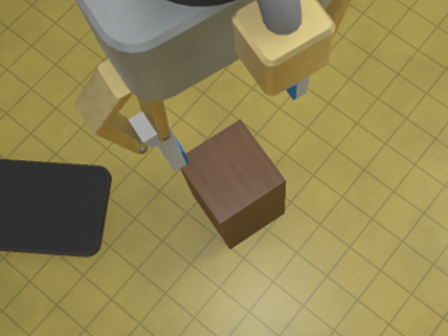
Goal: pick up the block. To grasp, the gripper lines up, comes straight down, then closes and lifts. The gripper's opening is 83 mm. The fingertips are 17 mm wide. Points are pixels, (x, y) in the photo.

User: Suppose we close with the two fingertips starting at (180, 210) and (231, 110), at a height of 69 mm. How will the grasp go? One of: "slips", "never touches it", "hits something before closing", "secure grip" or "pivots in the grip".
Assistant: slips
